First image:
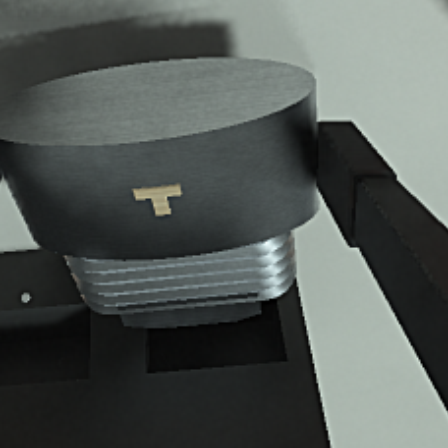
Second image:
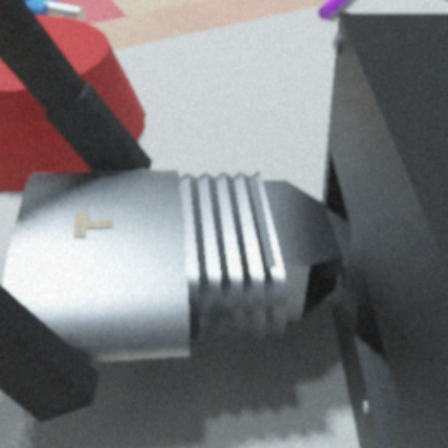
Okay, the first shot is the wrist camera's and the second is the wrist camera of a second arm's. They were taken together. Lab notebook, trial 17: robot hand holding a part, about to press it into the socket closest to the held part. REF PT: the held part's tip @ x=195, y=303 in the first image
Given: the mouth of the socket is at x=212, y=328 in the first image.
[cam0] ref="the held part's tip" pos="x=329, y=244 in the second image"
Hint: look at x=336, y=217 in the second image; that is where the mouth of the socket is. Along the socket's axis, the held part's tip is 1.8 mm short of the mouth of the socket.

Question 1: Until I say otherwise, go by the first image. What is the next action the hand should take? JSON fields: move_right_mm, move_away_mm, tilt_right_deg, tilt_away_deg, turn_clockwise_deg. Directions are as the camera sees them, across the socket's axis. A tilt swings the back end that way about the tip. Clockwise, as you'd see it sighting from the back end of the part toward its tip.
{"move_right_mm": 3.6, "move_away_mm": -5.5, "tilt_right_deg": 5, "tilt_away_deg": 3, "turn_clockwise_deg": -2}
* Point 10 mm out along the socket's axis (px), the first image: x=211, y=305
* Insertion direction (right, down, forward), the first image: [0.07, 0.75, 0.65]
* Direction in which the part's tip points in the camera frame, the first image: [0.15, 0.71, 0.68]
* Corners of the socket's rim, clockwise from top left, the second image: x=330, y=149, x=351, y=229, x=344, y=291, x=324, y=207
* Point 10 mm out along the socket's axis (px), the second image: x=295, y=217
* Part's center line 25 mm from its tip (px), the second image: x=225, y=249
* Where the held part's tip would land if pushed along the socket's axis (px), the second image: x=337, y=244
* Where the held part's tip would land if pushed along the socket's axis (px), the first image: x=195, y=307

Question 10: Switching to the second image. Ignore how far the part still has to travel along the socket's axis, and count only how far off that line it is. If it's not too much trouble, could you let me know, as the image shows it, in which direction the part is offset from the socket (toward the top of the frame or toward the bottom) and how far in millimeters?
Toward the bottom of the frame, 6 mm
